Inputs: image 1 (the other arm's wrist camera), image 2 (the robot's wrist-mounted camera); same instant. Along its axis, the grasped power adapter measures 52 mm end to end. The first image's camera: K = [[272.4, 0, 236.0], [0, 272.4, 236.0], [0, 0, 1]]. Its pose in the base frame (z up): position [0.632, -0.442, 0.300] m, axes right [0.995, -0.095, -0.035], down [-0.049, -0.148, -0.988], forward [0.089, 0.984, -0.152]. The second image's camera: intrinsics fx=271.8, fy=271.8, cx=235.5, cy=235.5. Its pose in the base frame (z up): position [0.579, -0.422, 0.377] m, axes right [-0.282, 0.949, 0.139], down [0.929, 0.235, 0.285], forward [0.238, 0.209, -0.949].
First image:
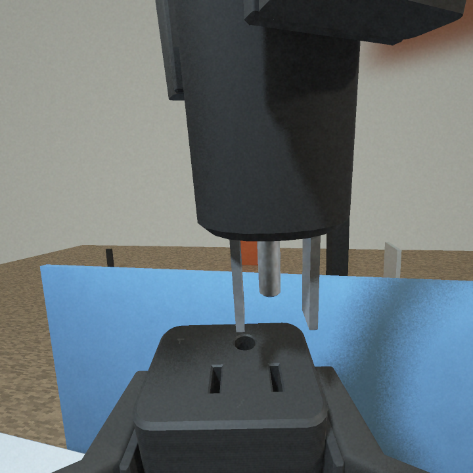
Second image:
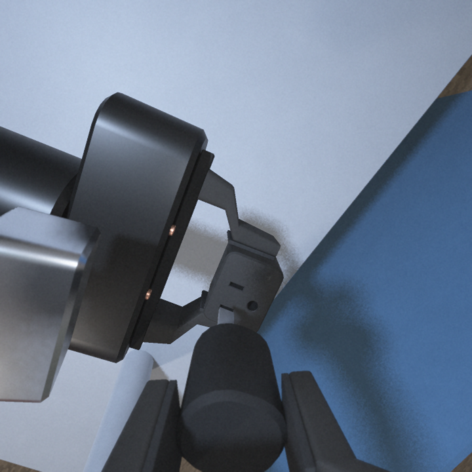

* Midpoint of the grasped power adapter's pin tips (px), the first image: [272, 307]
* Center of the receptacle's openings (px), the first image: [245, 359]
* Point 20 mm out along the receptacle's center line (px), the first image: [242, 281]
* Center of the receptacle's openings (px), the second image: [241, 301]
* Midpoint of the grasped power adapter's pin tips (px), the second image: [231, 327]
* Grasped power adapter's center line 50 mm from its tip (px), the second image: [231, 435]
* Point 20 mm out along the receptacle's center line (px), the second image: [241, 324]
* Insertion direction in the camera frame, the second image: [0.02, -0.22, 0.98]
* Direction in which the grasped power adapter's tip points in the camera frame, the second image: [-0.02, -0.21, 0.98]
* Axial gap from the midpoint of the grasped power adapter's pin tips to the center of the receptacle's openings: 15.1 mm
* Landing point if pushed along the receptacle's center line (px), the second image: [232, 310]
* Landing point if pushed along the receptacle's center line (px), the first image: [272, 366]
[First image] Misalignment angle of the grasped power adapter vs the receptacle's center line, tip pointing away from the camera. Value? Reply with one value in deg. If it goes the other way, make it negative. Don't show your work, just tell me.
-2
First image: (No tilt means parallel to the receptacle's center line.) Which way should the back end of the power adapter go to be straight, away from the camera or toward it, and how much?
Toward the camera, 2 degrees.
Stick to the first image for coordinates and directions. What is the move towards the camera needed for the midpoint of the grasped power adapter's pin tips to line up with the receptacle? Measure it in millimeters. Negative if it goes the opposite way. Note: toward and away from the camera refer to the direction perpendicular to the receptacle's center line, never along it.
-1.9
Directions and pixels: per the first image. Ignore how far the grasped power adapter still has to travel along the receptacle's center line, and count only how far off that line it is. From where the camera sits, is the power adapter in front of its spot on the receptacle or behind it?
in front
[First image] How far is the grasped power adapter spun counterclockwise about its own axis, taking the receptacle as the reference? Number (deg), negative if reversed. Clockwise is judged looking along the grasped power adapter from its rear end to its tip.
-1
